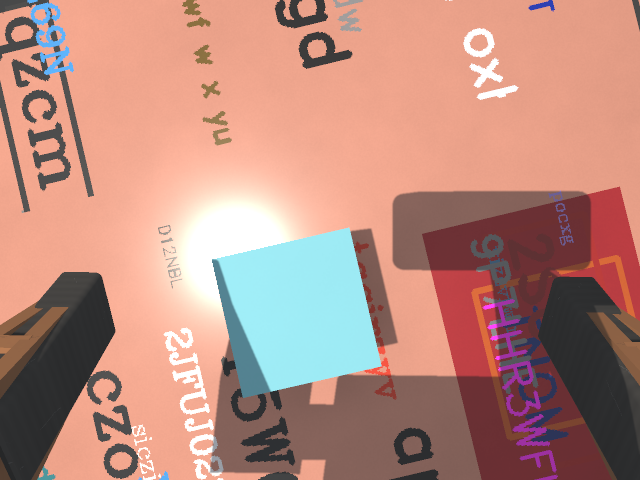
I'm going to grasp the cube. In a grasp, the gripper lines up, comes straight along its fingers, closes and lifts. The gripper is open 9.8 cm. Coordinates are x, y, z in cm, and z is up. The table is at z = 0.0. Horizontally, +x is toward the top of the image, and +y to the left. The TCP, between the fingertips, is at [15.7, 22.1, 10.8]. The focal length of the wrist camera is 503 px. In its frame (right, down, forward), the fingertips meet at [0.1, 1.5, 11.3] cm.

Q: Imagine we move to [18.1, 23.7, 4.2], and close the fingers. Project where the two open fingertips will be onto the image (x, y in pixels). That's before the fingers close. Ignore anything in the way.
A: [144, 214] and [418, 216]

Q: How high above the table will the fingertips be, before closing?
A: 4.2 cm

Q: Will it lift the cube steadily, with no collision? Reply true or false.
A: false
